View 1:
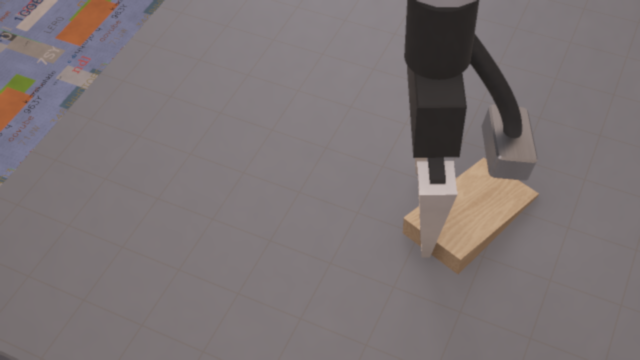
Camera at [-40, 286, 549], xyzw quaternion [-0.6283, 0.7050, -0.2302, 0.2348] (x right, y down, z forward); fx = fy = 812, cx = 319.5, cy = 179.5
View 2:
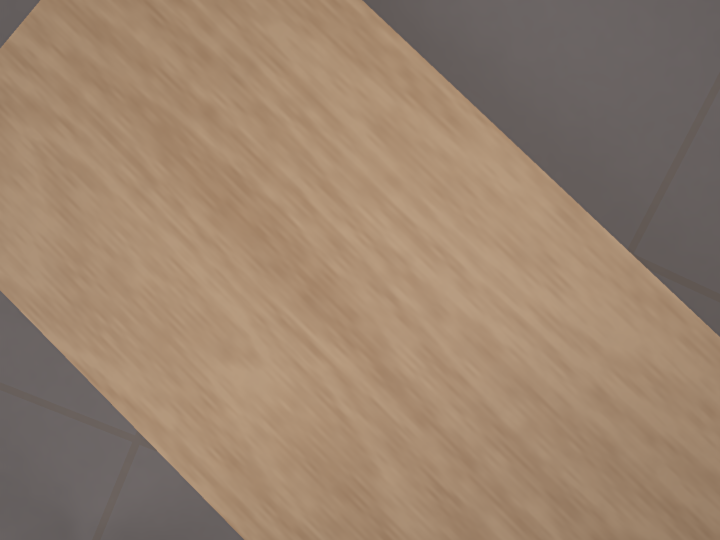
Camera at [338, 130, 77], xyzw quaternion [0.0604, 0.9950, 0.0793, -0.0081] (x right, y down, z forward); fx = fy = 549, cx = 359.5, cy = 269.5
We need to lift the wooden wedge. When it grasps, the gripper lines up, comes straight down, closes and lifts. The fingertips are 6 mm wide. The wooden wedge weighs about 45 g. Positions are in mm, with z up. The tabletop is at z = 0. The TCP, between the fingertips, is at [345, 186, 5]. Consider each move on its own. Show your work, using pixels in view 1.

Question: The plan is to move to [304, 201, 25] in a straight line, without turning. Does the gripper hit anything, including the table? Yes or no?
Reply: Path of the gripper's tip: [422, 212] to [413, 241]
Height above the table: 5 mm to 25 mm
Nothing is in the way.
Answer: No

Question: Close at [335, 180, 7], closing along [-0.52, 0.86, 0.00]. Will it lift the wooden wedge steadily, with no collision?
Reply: Open fingertips: [394, 245] and [467, 196]
Their height above the table: 7 mm
Way in: a finger hits the wooden wedge at [471, 195].
Answer: No.

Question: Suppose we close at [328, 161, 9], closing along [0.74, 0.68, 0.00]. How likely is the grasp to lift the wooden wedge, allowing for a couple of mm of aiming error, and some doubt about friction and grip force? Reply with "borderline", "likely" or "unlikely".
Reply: Open fingertips: [418, 198] and [498, 249]
Their height above the table: 9 mm
Way in: clear.
The fingers overlap it by 8 mm from their tips.
Width at the pads: 57 mm
Once gripped, the pads press on it head-on.
Weight: about 45 g
Center of mass: [461, 218], 7 mm horizontally from the middle of where it's gripped
The pads can hold that.
Answer: likely

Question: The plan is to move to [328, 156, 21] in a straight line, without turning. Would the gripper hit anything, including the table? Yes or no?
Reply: Path of the gripper's tip: [422, 212] to [464, 213]
Height above the table: 5 mm to 21 mm
After 6 mm, a finger hits the wooden wedge at [438, 243].
Answer: Yes
